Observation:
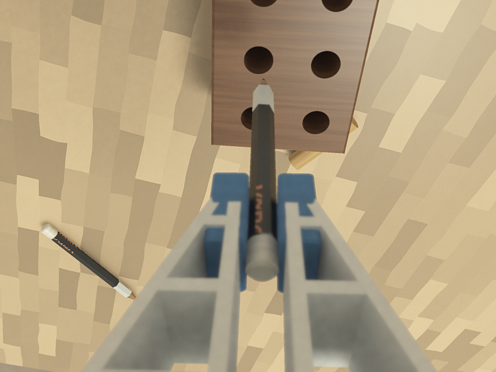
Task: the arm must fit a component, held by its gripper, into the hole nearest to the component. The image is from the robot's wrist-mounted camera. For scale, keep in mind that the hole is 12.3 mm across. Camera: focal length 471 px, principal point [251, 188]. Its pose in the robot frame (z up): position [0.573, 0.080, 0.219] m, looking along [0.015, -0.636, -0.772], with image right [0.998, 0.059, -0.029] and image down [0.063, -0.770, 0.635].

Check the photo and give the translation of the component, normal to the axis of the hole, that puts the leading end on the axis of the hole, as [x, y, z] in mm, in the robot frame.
[-2.0, -2.7, 0.0]
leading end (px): [263, 79]
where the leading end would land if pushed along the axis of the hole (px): [263, 54]
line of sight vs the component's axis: 25.8°
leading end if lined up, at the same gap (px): [257, 85]
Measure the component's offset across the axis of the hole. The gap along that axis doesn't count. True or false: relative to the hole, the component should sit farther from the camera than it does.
True
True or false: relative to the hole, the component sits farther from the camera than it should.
False
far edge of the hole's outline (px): [258, 74]
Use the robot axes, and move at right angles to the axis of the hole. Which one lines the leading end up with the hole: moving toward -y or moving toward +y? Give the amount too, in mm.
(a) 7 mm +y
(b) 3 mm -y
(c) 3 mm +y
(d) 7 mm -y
b
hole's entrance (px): [258, 60]
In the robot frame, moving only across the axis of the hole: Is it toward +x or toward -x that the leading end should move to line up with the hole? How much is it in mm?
-x, 2 mm
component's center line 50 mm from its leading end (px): [262, 156]
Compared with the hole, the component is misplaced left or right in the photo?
Right
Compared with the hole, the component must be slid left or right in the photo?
Left
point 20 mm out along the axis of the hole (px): [257, 82]
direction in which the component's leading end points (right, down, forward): [0.02, -0.63, 0.78]
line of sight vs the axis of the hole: 24.3°
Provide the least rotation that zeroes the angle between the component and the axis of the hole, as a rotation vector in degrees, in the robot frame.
[1, 0, 0]
